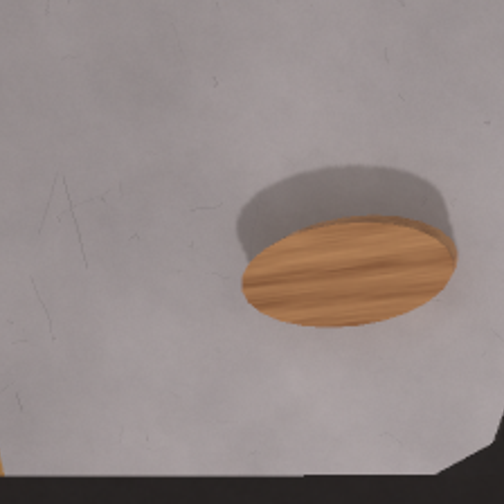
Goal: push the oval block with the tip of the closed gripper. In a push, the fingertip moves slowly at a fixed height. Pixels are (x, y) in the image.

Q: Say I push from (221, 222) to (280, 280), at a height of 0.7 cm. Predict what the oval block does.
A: It slides, and turns counterclockwise by about 25° (seen from above).
